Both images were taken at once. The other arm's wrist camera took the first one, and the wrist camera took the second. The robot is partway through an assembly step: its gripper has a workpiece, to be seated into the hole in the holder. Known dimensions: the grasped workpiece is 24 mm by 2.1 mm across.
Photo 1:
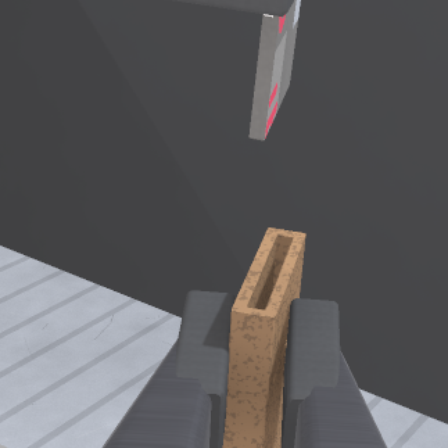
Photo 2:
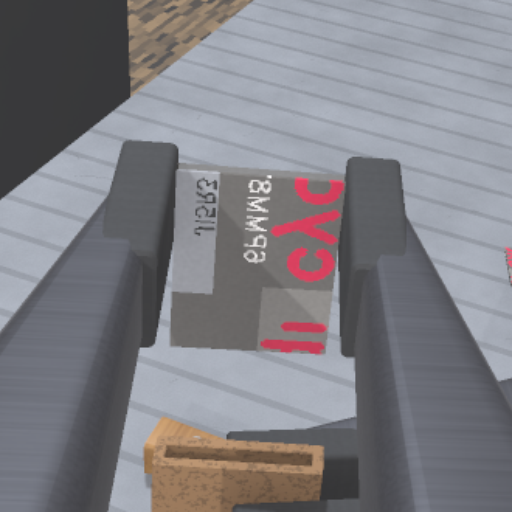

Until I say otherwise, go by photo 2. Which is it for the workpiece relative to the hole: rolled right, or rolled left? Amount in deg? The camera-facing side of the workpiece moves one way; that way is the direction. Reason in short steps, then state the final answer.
Across its leading end, its midline runs from x=170, y=342 to x=325, y=351
Matched to the hole, that would run from x=170, y=341 to x=325, y=352
So it's rolled about 2° right
Answer: 2° right

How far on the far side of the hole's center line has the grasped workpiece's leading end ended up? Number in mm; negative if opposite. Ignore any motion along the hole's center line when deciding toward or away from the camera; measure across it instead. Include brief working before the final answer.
Photo 2: leading end at x=248, y=347, hole at x=239, y=454
Photo 1: leading end at x=270, y=110, hole at x=271, y=269
Let g be the gap along the axis, d the offset away from photo 2's camera, and s the offset to the right in photo 2
s ≈ 0.1 mm
In photo 2 it looks 16.3 mm out along the axis: 0.68 g + 0.73 d = 16.3
In photo 1 it looks -2.1 mm across the axis (right is positive): 0.99 d - 0.11 s = -2.1
Solving: g = 26.2 mm, d = -2.1 mm
Answer: -2.1

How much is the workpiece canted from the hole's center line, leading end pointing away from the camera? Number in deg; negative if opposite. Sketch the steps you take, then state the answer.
If it were straight, the workpiece would be seen about 48° from end-on
It's seen about 51° from end-on
Its back end leans 51 - 48 = 3° farther from the camera, so its leading end points closer to the camera
Answer: -3

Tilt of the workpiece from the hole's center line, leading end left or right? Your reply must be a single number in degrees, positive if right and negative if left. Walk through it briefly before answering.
Leading end at x=248, y=347
30 mm back along its center line: x=261, y=183
If it were straight, that would be at x=260, y=188
The difference has a component of 0.7 px right
At about 7.03 px/mm, that's 0.7 / 7.03 = 0.1 mm
Its back end leans asin(0.1 / 30) = 0° that way
Answer: 0

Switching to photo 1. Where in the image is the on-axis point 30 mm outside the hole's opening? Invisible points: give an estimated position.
x=287, y=86

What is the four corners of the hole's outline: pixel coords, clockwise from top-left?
x=277, y=233, x=293, y=236, x=264, y=309, x=246, y=306

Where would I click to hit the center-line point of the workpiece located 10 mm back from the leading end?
x=278, y=43

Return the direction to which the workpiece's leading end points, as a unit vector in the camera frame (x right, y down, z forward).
[-0.18, 0.86, 0.49]

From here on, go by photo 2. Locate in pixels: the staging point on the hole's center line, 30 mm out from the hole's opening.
x=250, y=319

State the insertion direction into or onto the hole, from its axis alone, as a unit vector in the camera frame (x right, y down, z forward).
[-0.14, 0.85, 0.51]

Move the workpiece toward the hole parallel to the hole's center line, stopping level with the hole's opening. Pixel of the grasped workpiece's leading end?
x=239, y=464

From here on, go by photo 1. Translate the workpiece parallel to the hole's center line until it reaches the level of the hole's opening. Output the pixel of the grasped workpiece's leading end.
x=258, y=267
